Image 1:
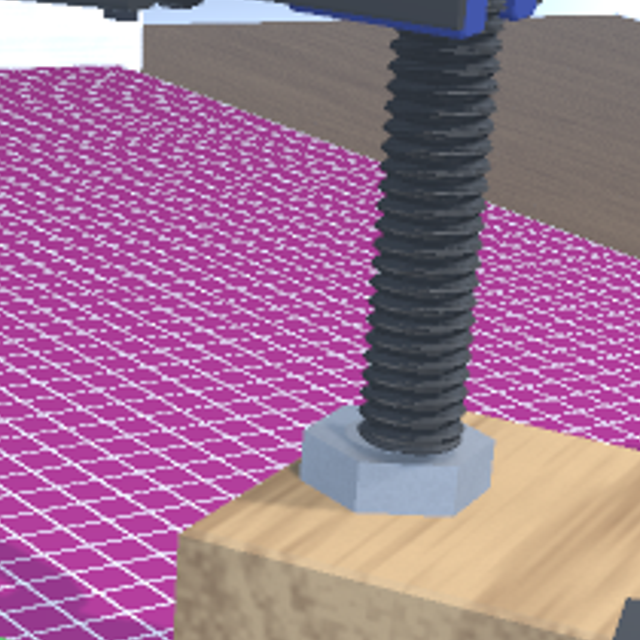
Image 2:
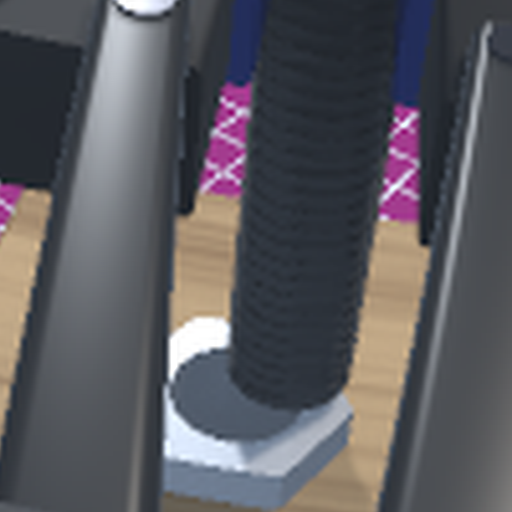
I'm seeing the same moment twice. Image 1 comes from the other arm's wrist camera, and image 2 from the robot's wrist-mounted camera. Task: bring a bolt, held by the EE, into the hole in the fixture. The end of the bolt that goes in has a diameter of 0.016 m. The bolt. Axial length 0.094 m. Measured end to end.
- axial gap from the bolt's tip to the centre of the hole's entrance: 2.1 mm
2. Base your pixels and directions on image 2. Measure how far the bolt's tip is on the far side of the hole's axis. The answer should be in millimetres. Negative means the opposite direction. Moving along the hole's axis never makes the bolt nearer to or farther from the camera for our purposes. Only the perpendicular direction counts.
3.7
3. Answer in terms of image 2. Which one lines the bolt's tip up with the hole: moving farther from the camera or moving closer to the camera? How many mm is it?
closer, 3.7 mm
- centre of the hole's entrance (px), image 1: (400, 434)
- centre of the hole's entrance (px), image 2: (236, 393)
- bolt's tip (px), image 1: (410, 437)
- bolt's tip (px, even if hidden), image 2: (288, 368)
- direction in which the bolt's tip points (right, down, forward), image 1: [-0.11, 0.91, 0.40]
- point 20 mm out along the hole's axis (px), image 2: (246, 294)
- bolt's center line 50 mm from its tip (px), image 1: (441, 98)
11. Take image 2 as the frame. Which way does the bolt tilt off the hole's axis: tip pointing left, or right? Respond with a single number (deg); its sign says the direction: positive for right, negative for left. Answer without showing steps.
0
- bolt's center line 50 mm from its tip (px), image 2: (326, 78)
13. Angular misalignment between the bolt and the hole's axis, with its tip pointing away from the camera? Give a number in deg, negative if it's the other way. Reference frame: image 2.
0
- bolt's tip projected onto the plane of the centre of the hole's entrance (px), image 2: (286, 378)
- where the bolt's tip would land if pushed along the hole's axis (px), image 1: (408, 451)
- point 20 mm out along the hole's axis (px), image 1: (411, 307)
